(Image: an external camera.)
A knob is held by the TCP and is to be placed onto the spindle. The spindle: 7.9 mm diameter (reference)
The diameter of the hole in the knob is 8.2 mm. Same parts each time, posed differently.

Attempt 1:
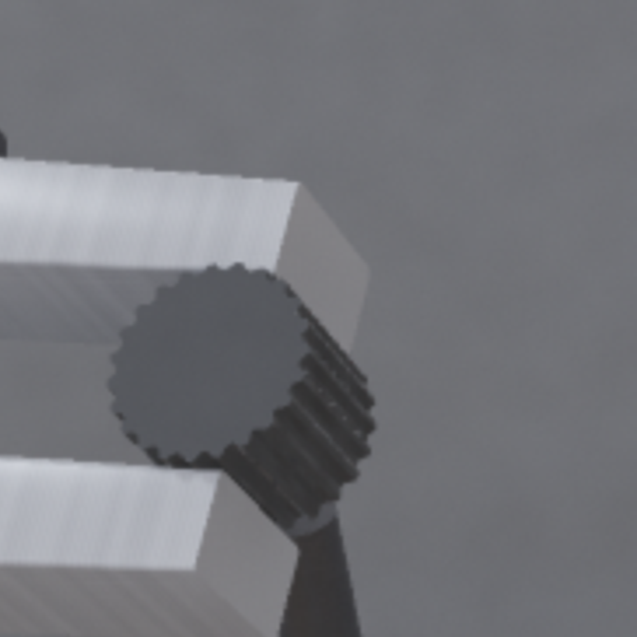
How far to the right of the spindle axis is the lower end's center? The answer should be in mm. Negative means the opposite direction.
-0.1
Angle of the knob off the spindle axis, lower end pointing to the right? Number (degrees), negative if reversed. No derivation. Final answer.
17
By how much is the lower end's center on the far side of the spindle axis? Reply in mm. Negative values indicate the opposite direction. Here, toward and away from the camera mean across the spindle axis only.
0.0
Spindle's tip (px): (295, 514)
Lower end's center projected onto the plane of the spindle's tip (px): (294, 515)

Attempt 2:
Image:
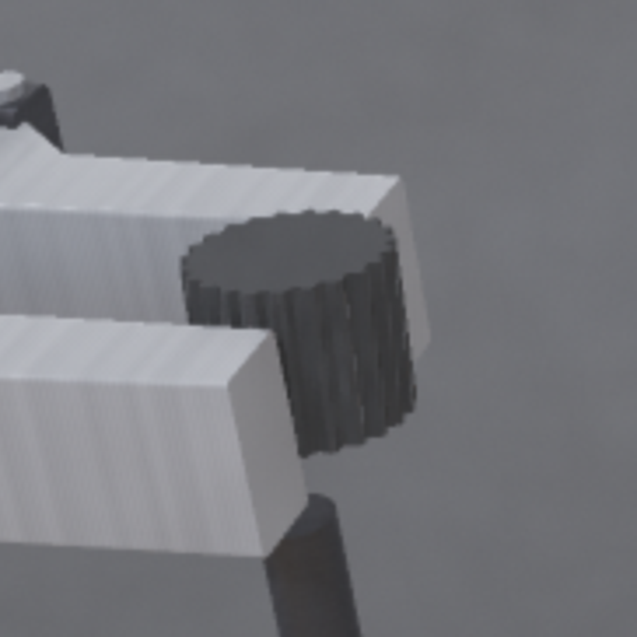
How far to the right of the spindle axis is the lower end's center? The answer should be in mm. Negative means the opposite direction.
3.3
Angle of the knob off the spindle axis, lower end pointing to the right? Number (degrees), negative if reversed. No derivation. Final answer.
-3
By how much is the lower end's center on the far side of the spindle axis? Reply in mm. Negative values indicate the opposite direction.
-2.0
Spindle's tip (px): (295, 514)
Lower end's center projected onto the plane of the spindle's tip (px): (332, 518)

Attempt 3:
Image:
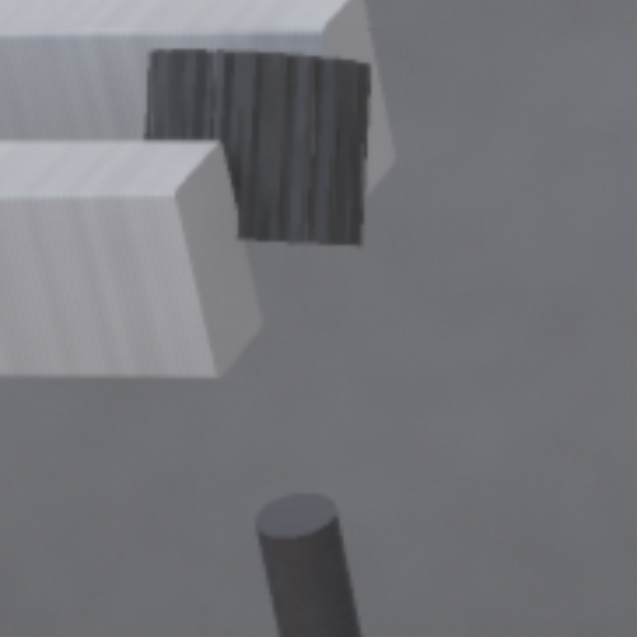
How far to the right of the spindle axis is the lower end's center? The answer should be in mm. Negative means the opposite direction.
1.0
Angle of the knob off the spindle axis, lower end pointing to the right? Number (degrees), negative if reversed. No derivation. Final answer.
-15
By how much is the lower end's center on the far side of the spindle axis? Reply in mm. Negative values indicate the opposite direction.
-4.5
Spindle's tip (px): (295, 514)
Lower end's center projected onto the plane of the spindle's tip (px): (311, 536)

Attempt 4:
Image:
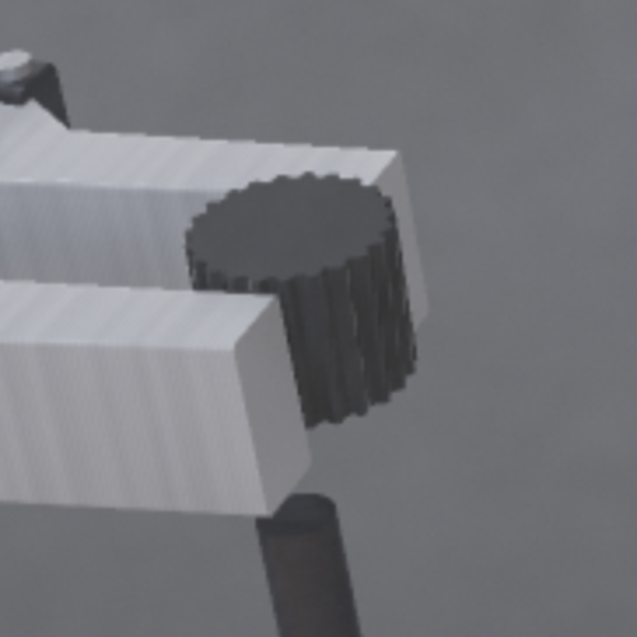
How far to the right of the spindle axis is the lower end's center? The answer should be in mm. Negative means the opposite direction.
4.4
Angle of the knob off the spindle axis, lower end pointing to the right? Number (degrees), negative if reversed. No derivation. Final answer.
-1
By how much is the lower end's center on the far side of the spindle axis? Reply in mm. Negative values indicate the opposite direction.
7.6
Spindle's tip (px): (295, 514)
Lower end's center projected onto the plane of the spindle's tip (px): (333, 466)

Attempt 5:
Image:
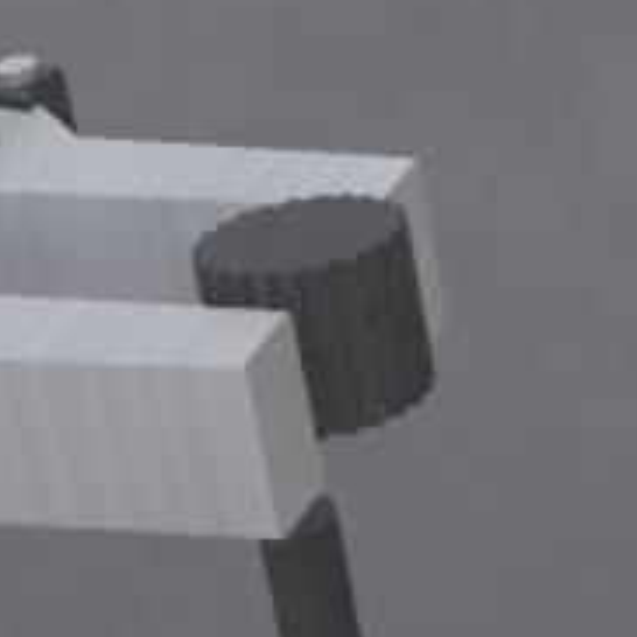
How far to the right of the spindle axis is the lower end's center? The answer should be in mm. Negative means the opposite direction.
5.3
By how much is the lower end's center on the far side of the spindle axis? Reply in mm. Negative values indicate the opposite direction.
-2.8
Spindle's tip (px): (295, 514)
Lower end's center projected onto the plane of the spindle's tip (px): (354, 518)

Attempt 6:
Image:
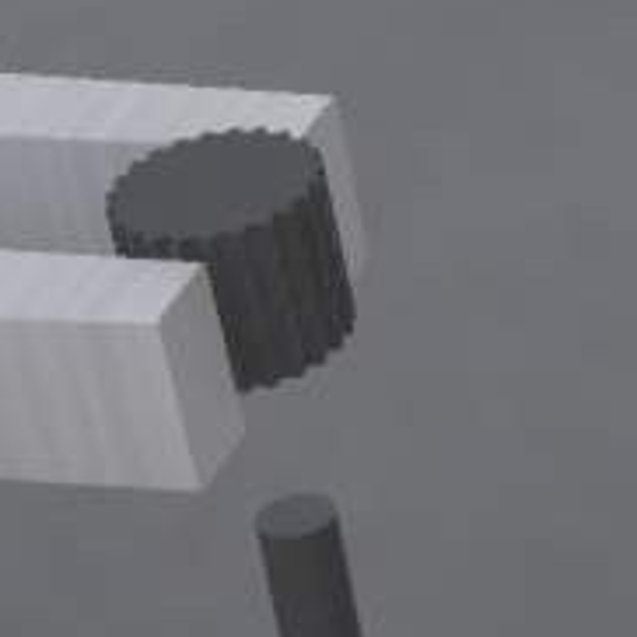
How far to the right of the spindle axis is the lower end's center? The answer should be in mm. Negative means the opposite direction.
-0.8
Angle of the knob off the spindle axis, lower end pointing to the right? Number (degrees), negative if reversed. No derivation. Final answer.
1
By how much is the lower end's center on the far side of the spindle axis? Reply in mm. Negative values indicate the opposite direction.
-1.2
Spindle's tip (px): (295, 514)
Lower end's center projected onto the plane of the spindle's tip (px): (288, 523)
